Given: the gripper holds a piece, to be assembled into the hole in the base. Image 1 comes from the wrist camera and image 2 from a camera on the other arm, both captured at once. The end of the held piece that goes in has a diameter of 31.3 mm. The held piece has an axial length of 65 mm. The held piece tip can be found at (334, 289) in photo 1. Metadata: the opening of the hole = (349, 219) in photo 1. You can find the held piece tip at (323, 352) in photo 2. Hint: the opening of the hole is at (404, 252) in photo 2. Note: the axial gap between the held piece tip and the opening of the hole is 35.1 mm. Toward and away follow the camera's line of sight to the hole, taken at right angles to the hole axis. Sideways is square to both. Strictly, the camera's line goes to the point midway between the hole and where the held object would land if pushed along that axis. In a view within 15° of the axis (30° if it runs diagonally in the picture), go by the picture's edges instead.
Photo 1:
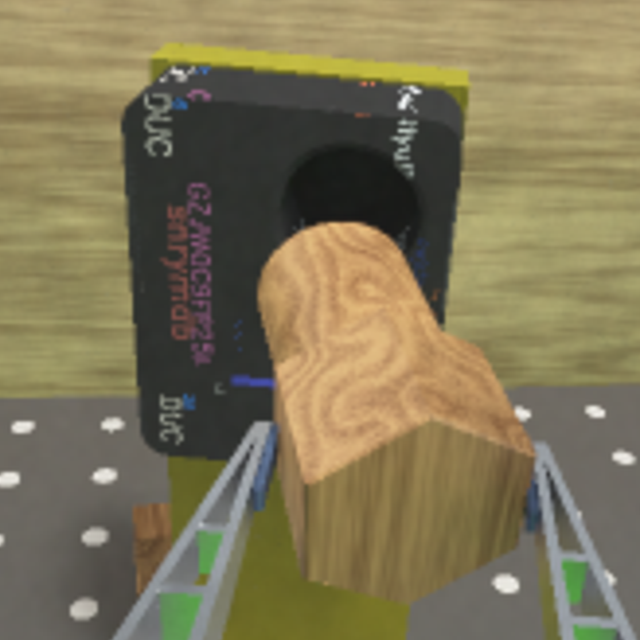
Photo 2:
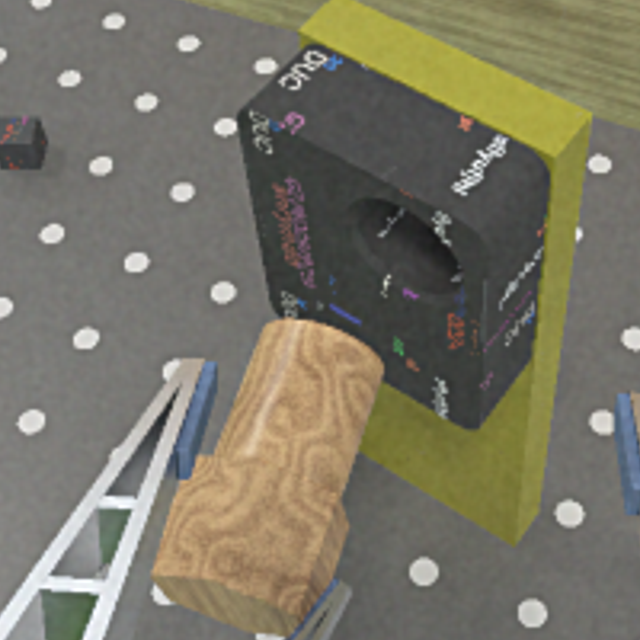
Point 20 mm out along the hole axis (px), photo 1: (340, 254)
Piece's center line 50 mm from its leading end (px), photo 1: (394, 453)
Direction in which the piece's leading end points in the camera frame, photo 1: [-0.25, -0.59, 0.77]
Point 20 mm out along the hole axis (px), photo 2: (358, 306)
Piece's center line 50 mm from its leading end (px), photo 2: (252, 543)
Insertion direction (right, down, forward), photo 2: [0.57, -0.67, 0.48]
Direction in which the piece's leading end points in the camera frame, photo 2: [0.29, -0.84, 0.47]
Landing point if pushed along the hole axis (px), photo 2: (405, 256)
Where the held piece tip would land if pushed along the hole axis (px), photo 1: (349, 224)

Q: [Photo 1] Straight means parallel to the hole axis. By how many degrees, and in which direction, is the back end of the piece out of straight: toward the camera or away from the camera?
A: 3°, away from the camera

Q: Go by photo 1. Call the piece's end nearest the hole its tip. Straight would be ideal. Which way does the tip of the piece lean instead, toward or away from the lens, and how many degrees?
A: Toward the lens, 3°

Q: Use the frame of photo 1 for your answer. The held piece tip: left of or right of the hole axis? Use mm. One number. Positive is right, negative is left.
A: 0.5

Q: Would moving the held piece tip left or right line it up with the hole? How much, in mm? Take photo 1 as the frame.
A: Left, 0.5 mm

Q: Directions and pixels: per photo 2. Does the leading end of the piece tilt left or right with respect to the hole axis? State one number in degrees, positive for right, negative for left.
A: -19

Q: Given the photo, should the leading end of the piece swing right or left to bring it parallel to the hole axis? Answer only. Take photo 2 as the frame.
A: Right
